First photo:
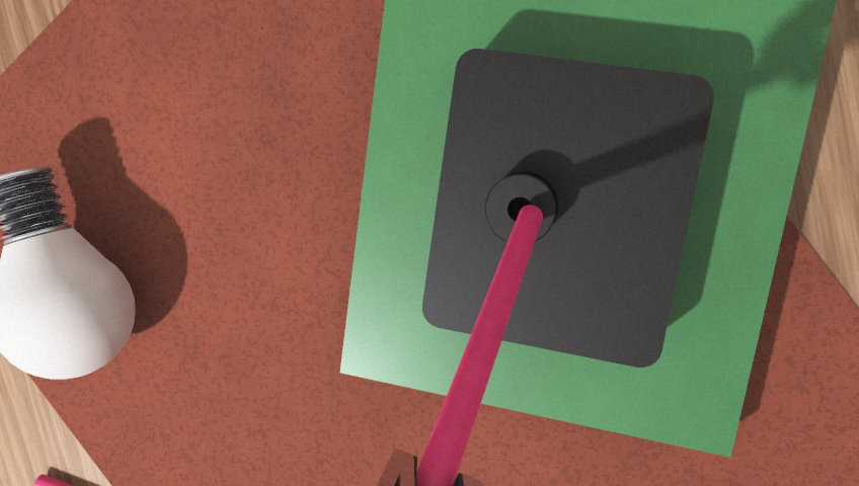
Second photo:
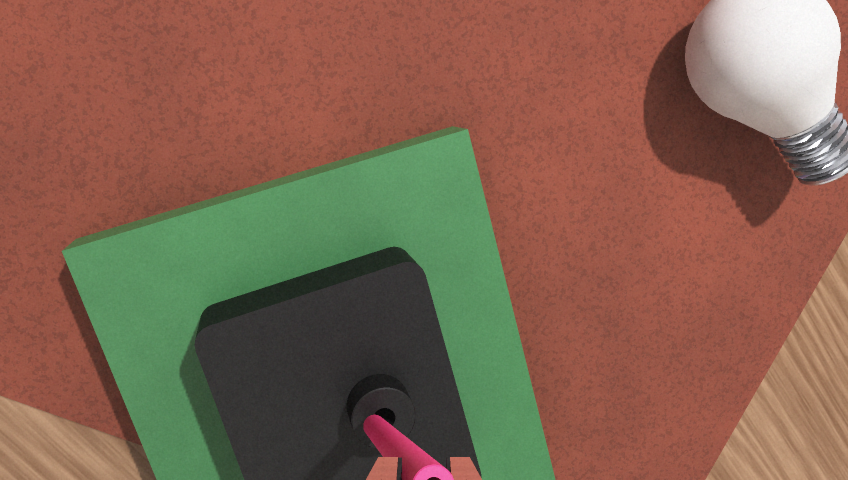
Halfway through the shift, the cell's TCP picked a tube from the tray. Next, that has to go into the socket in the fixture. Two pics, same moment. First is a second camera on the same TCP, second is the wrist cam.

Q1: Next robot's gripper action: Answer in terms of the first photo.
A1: Tilt the tube's back end 5° to the right and 21° toward the top of the picture, pivoting on its leading end. Shift the tube 3.6 mm to the left and 1.3 mm toward the top of the picture. Then push it straight in.
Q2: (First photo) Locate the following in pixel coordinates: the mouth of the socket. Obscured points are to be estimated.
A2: (520, 209)
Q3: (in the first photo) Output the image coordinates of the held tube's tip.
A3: (530, 215)
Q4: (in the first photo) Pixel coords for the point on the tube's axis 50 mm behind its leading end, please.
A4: (495, 312)
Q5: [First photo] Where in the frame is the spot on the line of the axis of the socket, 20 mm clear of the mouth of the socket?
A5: (513, 217)
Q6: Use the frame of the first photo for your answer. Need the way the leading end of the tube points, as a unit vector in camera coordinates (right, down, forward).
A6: [0.28, -0.49, 0.82]
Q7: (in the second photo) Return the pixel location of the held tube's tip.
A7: (374, 425)
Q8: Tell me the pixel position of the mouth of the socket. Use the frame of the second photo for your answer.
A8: (383, 418)
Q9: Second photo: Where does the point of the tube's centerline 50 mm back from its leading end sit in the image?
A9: (389, 442)
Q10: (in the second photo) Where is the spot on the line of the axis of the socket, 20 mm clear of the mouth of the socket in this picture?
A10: (395, 447)
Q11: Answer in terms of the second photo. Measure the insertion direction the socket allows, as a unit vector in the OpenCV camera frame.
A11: [-0.22, -0.20, 0.95]
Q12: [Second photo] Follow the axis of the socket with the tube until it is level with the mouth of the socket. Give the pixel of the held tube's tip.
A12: (372, 420)
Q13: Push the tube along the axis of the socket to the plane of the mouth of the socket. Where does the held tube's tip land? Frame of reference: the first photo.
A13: (531, 214)
